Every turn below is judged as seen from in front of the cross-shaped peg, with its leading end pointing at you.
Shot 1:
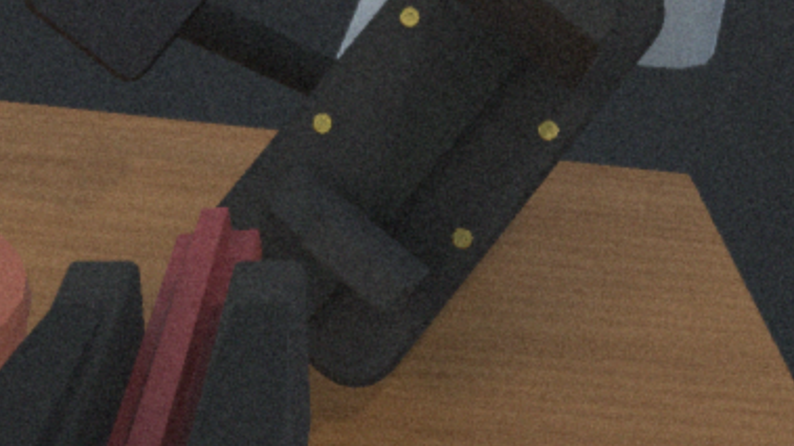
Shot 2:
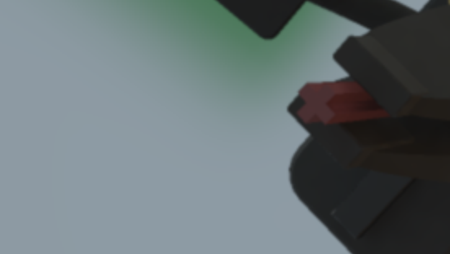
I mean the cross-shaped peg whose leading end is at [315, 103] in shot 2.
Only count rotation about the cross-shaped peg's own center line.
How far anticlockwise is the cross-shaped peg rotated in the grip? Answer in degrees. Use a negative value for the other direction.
-4
